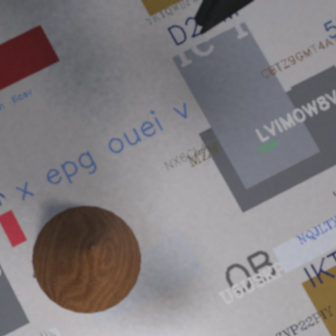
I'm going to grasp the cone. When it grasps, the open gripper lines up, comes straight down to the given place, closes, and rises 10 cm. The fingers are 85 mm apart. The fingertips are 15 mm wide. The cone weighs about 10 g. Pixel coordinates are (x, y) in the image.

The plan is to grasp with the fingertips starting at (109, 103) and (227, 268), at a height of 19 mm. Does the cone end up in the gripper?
No
